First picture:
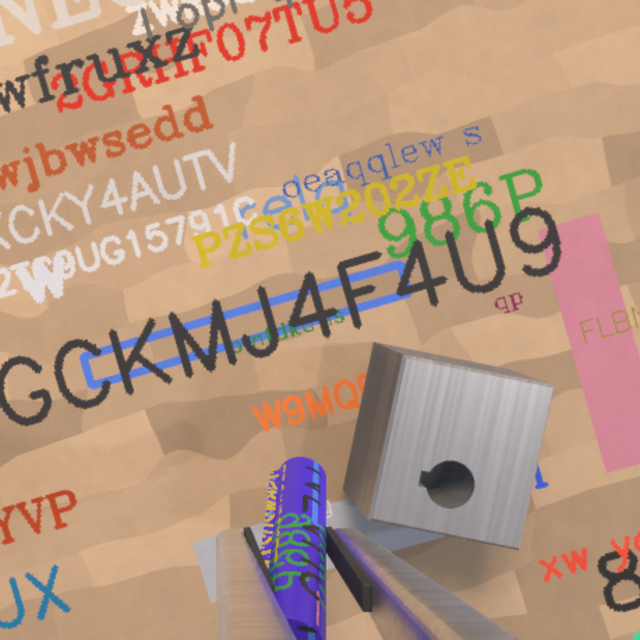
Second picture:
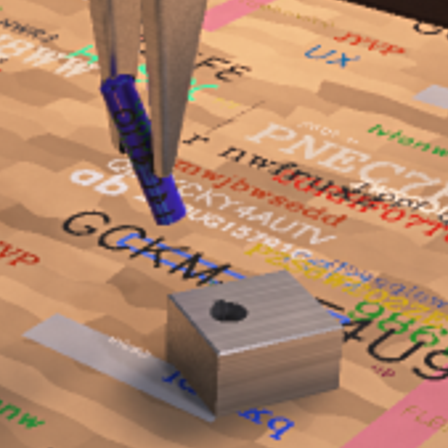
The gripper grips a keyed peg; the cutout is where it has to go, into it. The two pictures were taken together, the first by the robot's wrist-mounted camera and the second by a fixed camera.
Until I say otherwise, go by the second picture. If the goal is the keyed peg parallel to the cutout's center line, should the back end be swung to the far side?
no
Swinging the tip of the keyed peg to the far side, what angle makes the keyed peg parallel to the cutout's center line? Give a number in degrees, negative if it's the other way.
2
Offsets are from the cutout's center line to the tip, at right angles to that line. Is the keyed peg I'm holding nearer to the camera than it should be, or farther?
It's farther than it should be.
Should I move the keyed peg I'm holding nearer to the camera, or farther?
I should move it nearer.
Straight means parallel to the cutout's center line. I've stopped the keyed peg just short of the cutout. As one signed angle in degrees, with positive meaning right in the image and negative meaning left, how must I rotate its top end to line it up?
22°
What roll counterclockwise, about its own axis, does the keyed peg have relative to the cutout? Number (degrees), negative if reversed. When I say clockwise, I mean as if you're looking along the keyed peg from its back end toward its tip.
12
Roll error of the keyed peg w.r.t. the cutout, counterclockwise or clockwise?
counterclockwise
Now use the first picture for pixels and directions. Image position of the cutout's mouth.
[450, 484]
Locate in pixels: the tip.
[302, 477]
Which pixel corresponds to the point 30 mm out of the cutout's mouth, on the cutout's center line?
[517, 536]
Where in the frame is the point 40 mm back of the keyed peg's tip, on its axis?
[294, 616]
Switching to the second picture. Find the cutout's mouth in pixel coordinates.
[228, 312]
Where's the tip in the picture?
[171, 216]
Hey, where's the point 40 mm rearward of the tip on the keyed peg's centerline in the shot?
[122, 100]
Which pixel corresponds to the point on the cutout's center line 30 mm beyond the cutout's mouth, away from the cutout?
[232, 220]
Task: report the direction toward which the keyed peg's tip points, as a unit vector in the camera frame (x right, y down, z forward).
[0.39, 0.79, 0.47]
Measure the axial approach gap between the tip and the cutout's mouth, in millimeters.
13.0 mm
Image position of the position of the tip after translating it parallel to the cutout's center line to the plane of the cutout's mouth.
[170, 254]
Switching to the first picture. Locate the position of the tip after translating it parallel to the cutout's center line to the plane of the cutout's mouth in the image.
[289, 459]
